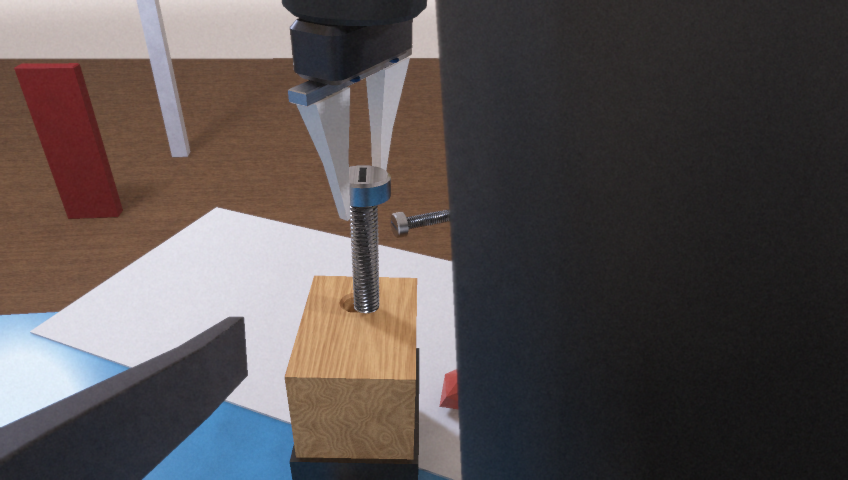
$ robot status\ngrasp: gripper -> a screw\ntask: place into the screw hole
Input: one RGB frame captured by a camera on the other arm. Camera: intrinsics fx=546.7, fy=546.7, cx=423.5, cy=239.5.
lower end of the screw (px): [366, 306]
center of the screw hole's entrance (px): [355, 302]
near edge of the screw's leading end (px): [367, 313]
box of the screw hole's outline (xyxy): [342, 294, 369, 310]
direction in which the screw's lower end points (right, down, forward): [-0.02, 0.88, 0.48]
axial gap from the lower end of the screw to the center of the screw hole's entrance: 3.4 mm
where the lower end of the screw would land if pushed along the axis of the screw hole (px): [367, 311]

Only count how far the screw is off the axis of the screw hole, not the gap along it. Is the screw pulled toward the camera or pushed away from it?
pulled

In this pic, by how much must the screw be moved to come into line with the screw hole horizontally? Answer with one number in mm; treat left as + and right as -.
+6.6 mm

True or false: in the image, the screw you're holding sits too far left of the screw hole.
False

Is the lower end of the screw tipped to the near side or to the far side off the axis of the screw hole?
near side
